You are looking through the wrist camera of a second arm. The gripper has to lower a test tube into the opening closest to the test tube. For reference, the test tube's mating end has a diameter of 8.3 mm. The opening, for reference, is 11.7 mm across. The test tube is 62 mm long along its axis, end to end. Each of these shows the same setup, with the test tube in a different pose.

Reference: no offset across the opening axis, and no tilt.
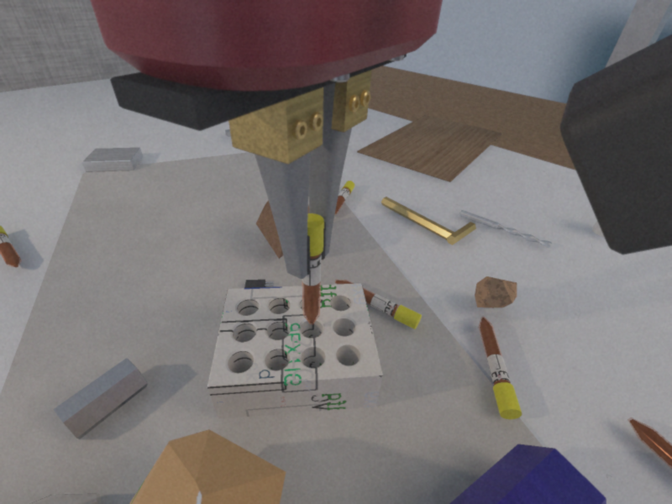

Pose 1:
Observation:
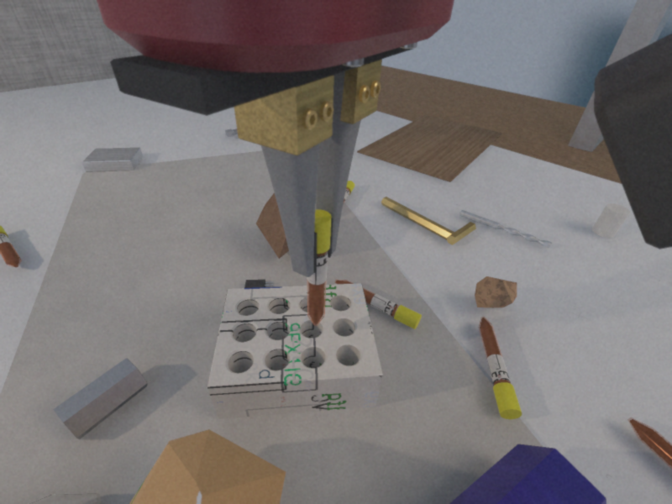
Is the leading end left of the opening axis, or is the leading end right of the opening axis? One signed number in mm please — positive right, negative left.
2.1
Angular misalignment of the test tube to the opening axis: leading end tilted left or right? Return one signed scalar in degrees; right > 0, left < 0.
-0.5
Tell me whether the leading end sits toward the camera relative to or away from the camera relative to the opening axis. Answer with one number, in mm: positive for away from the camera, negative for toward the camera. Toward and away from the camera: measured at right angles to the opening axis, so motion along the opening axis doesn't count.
-3.8

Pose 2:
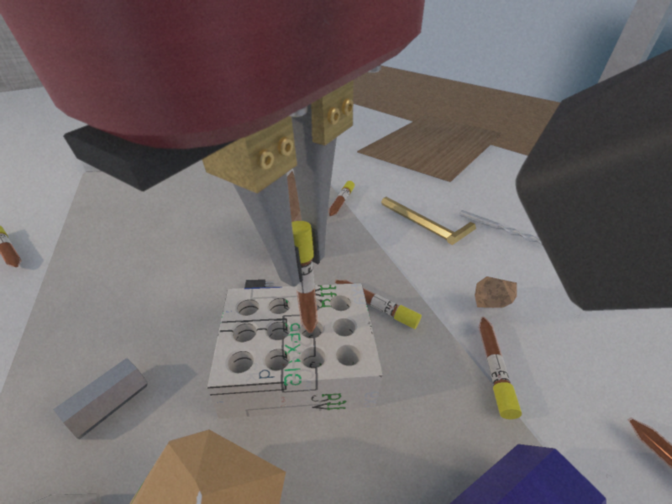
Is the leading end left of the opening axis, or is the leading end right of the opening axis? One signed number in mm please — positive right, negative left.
-0.5
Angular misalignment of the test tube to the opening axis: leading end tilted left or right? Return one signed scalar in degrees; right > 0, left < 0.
4.2
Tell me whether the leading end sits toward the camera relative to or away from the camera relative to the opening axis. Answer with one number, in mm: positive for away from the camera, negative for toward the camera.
-3.0

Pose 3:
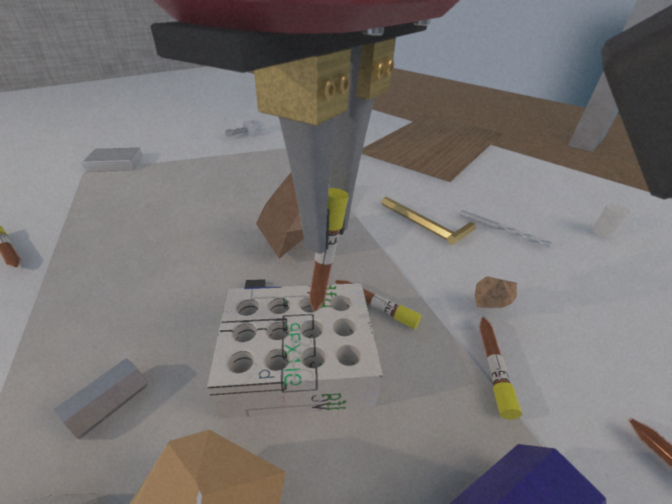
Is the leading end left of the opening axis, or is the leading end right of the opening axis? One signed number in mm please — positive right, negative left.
1.7
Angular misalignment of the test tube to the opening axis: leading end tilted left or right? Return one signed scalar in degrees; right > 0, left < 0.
-7.6
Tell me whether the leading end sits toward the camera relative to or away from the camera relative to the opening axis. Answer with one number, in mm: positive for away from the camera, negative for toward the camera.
0.7

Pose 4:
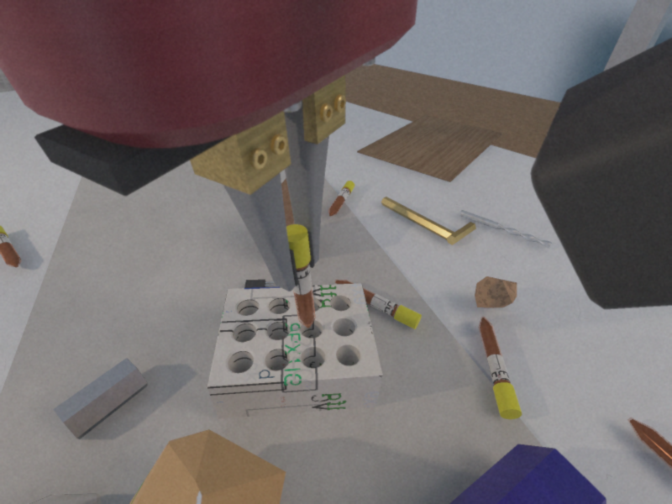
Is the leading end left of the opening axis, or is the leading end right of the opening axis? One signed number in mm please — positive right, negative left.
-1.7
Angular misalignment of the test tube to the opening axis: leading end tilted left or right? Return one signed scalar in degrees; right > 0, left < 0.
4.4
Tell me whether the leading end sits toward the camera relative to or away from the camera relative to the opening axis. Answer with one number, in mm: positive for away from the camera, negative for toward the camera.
-1.4

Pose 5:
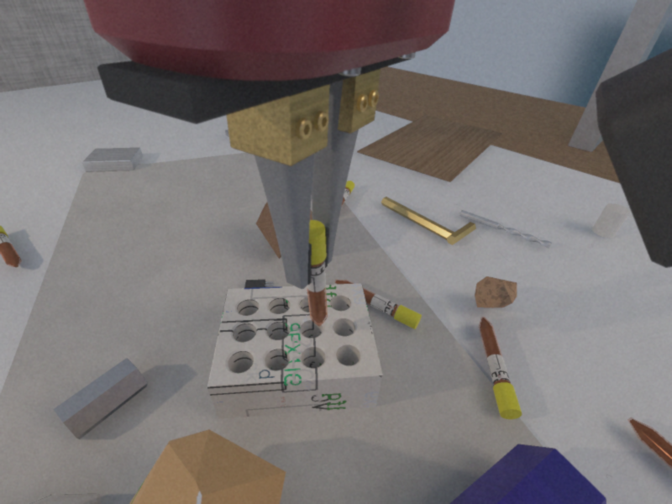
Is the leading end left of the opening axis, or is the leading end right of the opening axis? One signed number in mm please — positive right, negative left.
4.0
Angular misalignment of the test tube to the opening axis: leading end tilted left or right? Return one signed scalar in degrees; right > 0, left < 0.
3.5
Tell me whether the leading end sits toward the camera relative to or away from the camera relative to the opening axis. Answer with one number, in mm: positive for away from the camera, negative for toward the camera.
-2.8

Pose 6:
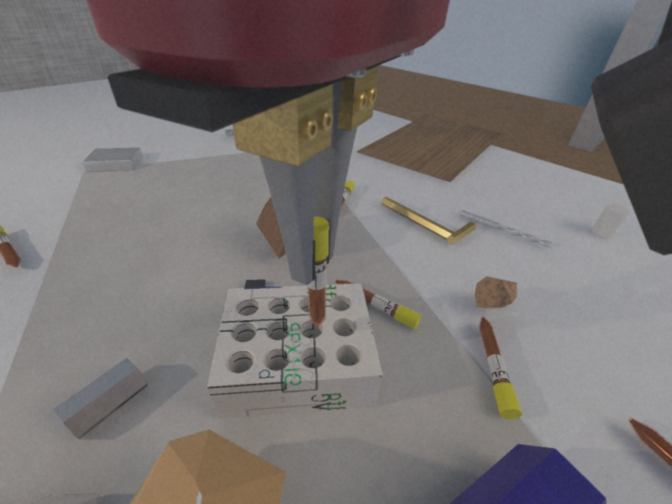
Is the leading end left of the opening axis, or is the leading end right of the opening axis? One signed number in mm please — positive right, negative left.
3.1
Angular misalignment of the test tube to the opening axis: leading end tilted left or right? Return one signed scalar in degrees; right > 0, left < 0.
1.4
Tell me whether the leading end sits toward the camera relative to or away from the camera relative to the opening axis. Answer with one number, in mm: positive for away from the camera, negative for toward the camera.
-3.3
